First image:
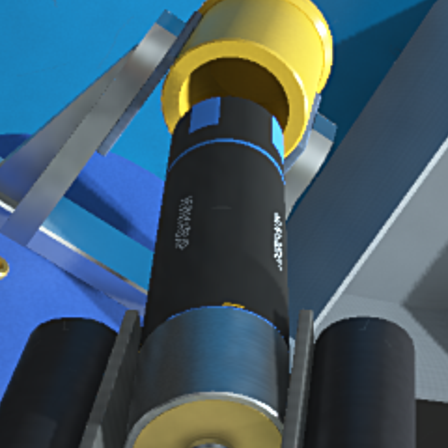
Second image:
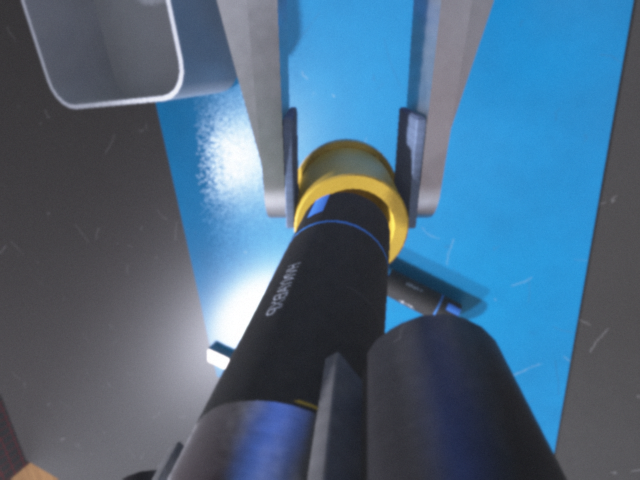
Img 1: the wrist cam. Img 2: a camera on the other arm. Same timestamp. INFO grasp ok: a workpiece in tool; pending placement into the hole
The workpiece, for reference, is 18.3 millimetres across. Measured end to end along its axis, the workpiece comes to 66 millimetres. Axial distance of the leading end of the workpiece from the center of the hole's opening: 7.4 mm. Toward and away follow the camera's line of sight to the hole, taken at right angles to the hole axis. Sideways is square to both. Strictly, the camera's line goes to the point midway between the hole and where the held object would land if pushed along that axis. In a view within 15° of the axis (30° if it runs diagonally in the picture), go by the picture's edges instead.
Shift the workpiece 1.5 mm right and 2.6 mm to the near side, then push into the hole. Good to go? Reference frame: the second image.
No. That move goes the wrong way. Swing the workpiece's tail end 10 deg right, pivoting on its tip. Move the workpiece 1.5 mm right and 2.6 mm to the far side. Then guide it straight in.

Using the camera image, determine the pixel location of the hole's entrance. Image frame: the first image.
(234,107)

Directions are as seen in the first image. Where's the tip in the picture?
(227,143)

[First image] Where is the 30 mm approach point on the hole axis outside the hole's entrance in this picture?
(194,196)

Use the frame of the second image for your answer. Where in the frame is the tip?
(344,233)

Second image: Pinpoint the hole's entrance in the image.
(351,229)

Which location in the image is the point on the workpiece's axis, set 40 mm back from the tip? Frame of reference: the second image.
(304,381)

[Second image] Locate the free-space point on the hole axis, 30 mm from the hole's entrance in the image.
(364,307)

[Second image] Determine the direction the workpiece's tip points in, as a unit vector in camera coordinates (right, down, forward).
[0.17, -0.45, 0.87]

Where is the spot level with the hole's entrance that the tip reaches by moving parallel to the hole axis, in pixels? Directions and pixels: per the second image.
(343,219)

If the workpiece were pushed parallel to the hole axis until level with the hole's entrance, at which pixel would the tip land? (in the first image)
(236,123)
